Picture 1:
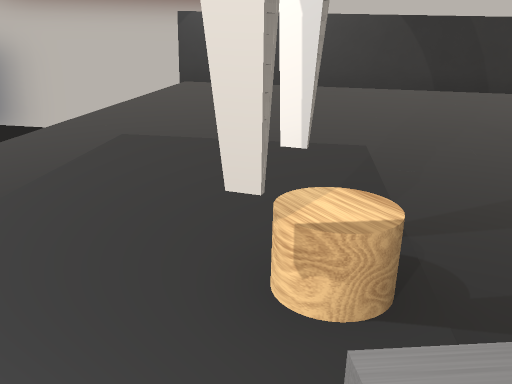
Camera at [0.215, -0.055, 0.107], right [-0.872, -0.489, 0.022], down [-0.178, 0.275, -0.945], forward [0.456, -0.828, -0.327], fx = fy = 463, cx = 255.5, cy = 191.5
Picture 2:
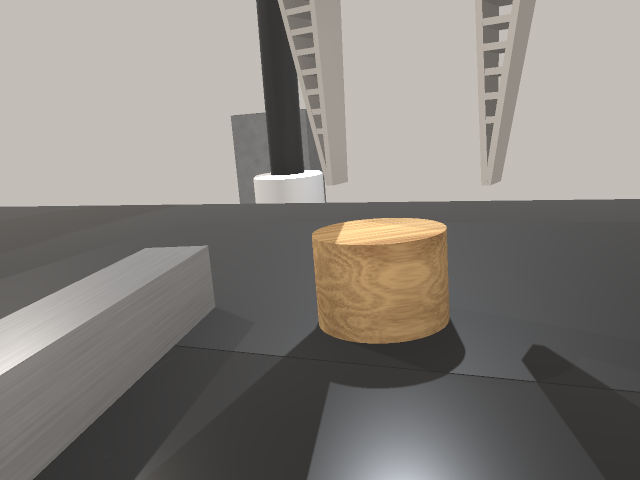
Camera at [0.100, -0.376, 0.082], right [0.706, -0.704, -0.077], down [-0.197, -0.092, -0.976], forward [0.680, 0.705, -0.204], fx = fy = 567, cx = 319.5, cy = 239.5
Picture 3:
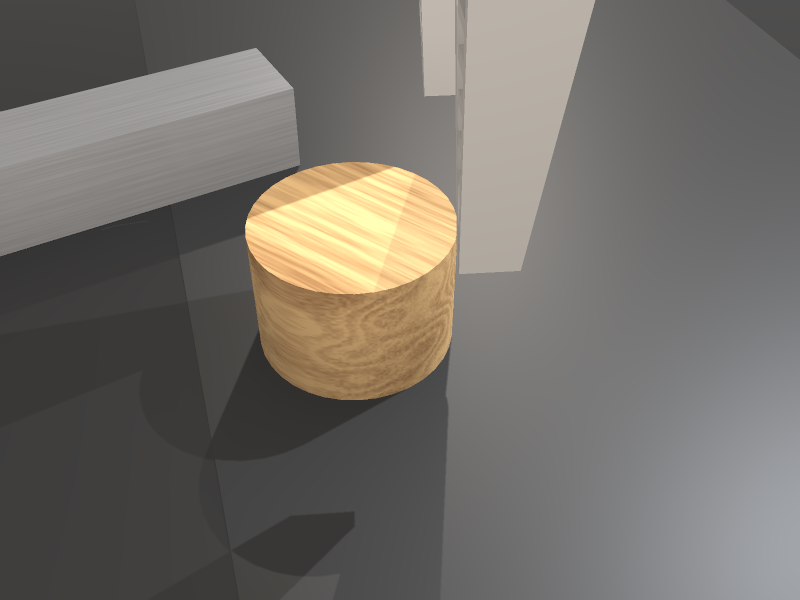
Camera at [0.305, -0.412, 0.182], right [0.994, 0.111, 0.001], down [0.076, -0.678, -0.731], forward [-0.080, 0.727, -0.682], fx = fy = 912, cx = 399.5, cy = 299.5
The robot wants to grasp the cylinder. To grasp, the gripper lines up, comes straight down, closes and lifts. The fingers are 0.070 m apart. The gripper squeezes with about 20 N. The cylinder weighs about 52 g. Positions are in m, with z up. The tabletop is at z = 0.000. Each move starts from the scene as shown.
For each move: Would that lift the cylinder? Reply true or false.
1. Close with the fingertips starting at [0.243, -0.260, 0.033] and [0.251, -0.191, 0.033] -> false
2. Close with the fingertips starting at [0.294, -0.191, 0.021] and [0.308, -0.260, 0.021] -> false
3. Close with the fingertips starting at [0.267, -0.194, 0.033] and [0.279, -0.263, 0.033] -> true
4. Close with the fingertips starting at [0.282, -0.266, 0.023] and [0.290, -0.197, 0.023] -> true
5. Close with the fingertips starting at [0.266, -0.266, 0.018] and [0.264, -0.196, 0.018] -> true
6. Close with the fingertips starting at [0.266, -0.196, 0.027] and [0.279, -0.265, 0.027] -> true
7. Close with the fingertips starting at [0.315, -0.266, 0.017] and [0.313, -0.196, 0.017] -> false
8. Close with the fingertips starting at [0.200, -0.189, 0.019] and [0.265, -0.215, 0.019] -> false
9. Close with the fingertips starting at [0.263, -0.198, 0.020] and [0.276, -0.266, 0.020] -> true
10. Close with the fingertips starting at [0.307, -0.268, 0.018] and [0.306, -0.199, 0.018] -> false
